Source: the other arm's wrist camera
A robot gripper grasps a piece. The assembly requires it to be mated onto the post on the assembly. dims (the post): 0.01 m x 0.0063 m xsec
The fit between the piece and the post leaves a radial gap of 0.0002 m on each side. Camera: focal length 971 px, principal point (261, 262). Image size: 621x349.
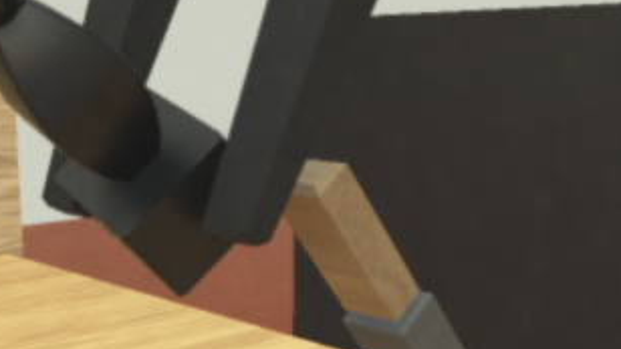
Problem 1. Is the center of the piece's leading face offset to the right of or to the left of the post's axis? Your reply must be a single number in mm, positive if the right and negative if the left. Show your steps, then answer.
Leading end at (189, 219), post at (301, 170)
Gap along the axis ≈ 3.5 mm
Pushed straight on, it lands at (203, 238)
Its miss has a component of 119.0 px to the left
Scale that way ≈ 7.62 px/mm
Offset = 119.0 / 7.62 = 15.6 mm
=> -15.6
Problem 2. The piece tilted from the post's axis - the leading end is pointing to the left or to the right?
Right
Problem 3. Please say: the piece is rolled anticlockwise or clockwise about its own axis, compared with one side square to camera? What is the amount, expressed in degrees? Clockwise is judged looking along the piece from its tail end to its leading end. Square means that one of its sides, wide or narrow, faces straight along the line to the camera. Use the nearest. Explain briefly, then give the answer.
Across its leading end, its midline runs from (144, 266) to (235, 173)
Square to the camera, that would run from (141, 263) to (238, 175)
So it's rolled about 6° anticlockwise
=> Anticlockwise, 6°
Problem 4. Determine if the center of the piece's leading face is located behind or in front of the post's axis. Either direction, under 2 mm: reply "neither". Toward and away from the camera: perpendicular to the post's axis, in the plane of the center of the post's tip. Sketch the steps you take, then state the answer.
Leading end at (189, 219), post at (301, 170)
Gap along the axis ≈ 3.5 mm
Pushed straight on, it lands at (203, 238)
Its miss has a component of 0.4 px toward the viewer
Scale that way ≈ 3.95 px/mm
Offset = 0.4 / 3.95 = 0.1 mm
=> neither
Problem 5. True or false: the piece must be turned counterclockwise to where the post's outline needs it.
True
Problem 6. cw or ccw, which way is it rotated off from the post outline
cw
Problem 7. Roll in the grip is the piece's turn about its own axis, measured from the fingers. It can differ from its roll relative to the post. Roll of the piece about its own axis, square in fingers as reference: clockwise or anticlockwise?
Clockwise
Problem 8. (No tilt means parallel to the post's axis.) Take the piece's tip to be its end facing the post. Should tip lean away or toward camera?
toward
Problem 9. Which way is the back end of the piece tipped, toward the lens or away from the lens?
Toward the lens
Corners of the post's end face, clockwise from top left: (290, 158), (331, 162), (313, 184), (273, 178)
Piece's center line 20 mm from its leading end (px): (96, 117)
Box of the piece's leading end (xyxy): [110, 147, 278, 301]
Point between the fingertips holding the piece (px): (142, 225)
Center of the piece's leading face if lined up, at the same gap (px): (289, 151)
